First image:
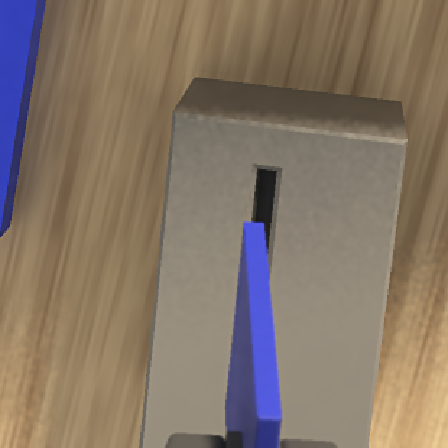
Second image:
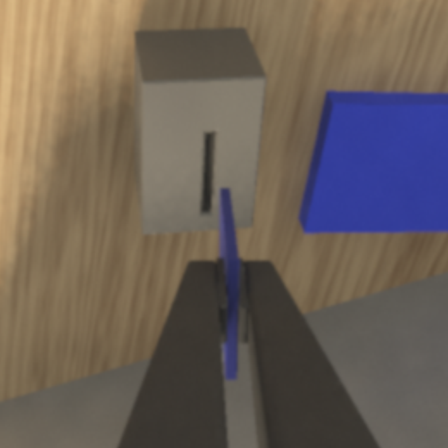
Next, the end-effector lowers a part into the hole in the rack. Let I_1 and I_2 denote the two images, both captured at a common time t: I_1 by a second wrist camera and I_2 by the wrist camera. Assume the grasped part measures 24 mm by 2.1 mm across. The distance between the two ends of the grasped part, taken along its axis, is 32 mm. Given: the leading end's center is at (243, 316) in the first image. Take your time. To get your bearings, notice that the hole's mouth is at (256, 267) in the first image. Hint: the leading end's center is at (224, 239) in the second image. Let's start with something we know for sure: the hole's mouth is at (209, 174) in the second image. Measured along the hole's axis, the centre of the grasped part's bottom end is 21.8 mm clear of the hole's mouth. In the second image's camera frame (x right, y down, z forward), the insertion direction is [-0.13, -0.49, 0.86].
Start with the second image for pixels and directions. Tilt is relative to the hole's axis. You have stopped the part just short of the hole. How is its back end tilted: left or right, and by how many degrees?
Left, 4°

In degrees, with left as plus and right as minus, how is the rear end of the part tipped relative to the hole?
+4°

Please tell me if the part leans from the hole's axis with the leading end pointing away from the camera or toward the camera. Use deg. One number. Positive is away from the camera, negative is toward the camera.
+17

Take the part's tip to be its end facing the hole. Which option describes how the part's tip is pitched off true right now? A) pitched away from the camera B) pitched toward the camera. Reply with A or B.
A

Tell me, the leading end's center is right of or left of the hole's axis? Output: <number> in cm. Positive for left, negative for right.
+0.02

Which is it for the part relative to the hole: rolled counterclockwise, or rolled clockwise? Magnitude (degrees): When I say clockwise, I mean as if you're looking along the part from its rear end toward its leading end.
counterclockwise, 1°

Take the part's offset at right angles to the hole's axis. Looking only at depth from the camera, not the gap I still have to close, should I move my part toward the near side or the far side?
Toward the near side.

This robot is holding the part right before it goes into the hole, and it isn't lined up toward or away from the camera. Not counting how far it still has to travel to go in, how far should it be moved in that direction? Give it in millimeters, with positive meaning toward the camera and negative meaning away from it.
+1.0 mm
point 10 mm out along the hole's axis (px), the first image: (250, 292)
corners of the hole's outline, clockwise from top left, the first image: (256, 169), (276, 171), (255, 363), (235, 360)
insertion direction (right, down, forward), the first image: [0.12, -0.15, 0.98]
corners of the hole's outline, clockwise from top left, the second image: (206, 133), (216, 132), (211, 213), (202, 214)
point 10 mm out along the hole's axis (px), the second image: (215, 201)
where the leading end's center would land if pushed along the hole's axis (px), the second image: (208, 178)
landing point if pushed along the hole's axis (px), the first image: (256, 259)
